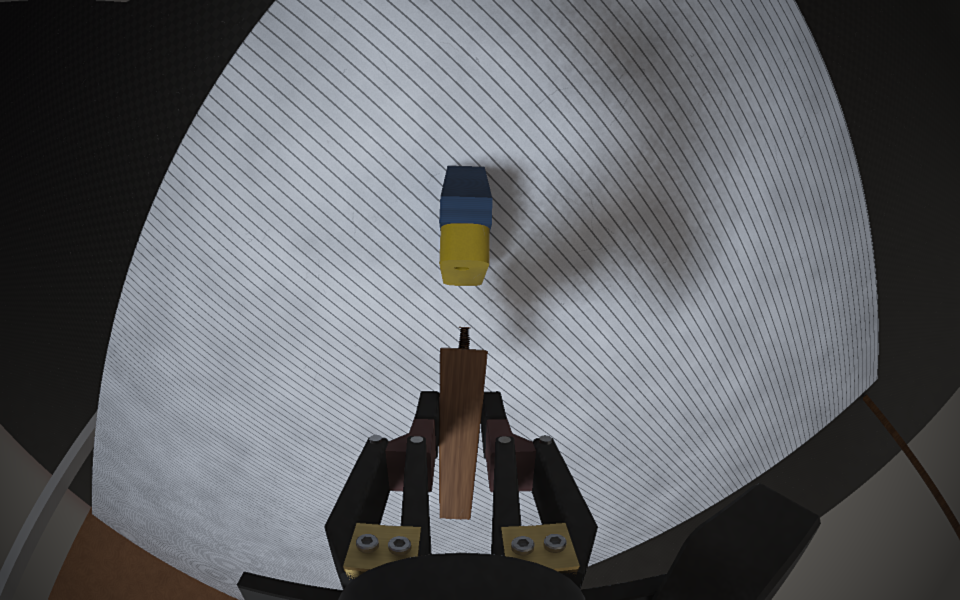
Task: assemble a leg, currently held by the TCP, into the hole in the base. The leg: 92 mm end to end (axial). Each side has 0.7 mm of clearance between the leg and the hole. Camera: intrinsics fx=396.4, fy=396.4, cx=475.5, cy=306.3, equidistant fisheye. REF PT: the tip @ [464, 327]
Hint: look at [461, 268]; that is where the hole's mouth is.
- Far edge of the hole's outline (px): [461, 270]
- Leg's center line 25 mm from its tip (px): [461, 380]
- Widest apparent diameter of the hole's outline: 15 px
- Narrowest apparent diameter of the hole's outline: 3 px
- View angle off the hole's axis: 78°
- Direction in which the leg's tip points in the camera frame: [0.06, -1.00, 0.08]
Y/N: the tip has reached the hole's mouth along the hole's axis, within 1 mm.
No
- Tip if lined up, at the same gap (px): [460, 327]
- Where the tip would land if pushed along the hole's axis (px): [466, 267]
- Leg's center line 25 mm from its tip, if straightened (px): [463, 380]
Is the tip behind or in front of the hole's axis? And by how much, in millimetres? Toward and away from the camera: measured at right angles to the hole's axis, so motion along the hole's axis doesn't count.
Unclear from this view: probably between 6.0 mm in front and 4.0 mm behind. I'd look again from closer, or from another side.
